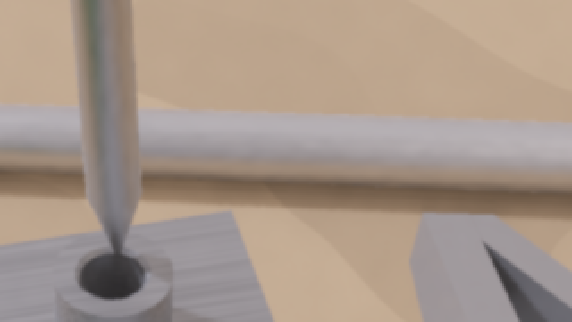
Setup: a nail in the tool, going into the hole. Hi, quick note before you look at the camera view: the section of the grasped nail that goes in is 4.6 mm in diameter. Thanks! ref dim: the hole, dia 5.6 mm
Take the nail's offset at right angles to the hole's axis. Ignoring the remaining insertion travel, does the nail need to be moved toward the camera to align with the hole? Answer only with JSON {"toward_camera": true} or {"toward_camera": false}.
{"toward_camera": true}
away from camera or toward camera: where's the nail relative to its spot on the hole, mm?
away from camera, 2.4 mm
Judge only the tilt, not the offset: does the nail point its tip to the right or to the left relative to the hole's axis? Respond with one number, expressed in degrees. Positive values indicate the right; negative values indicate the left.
3
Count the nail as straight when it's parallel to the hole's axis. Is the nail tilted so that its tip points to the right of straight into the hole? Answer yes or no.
yes
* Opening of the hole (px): (112, 272)
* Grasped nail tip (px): (117, 251)
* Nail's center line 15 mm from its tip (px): (109, 118)
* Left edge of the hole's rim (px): (79, 272)
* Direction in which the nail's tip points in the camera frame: [0.13, 0.68, 0.72]
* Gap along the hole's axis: 0.2 mm
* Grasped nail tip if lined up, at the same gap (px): (112, 271)
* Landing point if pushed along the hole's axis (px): (117, 253)
